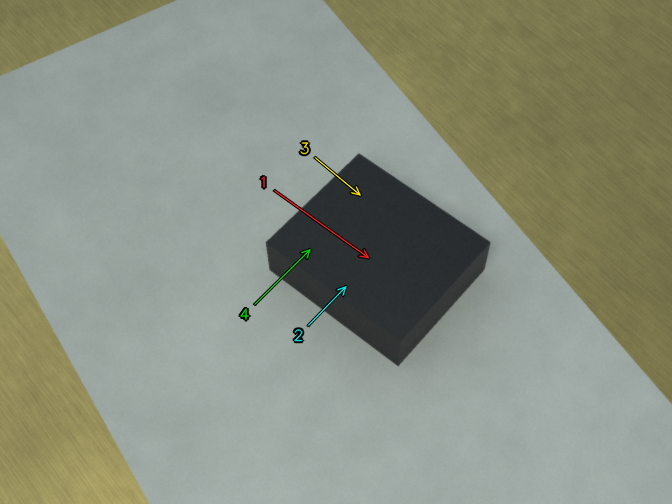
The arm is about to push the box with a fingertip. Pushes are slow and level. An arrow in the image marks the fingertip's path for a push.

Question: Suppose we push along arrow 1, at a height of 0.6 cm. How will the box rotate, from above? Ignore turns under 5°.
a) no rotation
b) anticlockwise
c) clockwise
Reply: a
